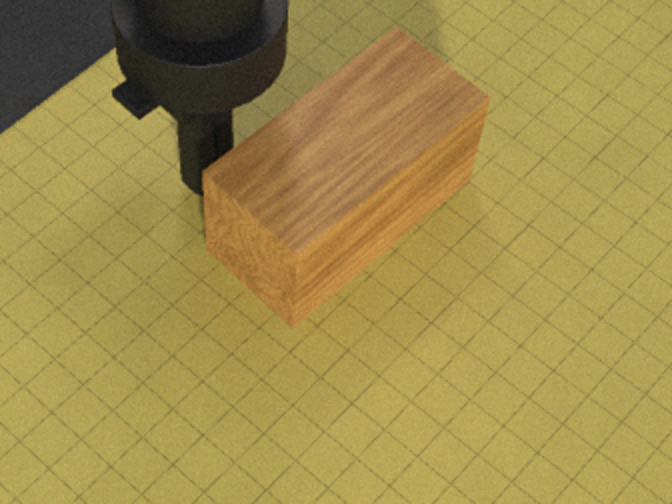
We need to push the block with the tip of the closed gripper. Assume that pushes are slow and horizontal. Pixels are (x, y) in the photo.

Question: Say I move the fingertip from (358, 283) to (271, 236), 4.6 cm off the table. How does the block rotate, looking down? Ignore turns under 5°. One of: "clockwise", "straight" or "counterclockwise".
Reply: clockwise
